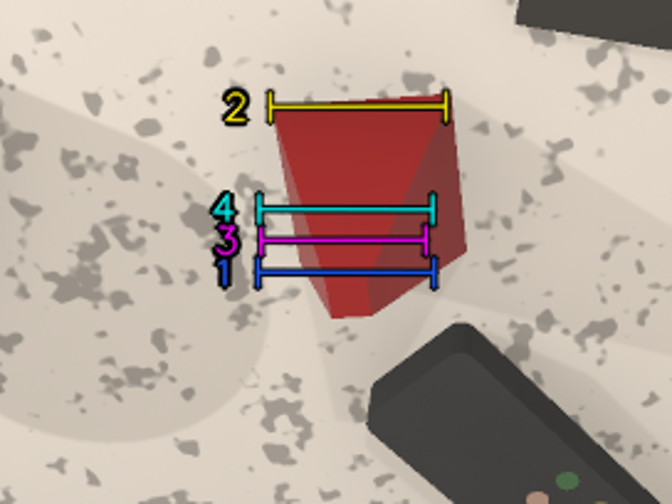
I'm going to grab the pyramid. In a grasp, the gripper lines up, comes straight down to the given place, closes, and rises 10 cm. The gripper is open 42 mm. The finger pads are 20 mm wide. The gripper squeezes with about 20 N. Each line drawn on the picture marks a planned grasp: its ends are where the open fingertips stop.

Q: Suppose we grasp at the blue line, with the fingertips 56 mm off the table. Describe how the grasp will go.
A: It's held firmly, and lifts cleanly.
